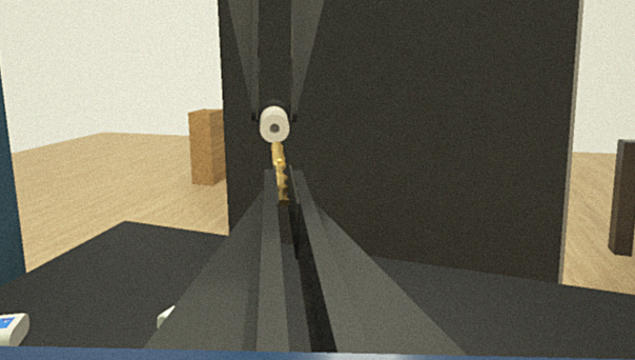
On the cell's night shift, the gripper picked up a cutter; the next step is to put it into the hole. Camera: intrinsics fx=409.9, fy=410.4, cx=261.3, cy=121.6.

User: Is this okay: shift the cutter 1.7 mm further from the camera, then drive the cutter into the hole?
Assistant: No. That move goes the wrong way. Tilt the cutter's back end 5° further from the camera, pivoting on its leading end. Move the cutter 1.7 mm nearer to the camera. Then push it straight in.
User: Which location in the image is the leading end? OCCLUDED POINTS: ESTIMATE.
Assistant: [276, 146]
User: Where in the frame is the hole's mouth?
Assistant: [274, 128]
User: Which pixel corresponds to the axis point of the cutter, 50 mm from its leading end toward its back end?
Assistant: [280, 179]
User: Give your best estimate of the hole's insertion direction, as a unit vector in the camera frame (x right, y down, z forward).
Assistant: [0.01, -0.25, 0.97]
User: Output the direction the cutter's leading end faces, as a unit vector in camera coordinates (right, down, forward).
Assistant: [0.01, -0.17, 0.99]
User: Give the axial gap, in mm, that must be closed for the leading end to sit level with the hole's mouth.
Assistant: 24.0 mm
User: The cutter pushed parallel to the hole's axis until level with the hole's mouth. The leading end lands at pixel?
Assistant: [275, 131]
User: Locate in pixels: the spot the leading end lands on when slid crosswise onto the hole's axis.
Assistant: [275, 142]
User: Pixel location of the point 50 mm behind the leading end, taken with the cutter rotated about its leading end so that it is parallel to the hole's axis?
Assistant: [281, 190]
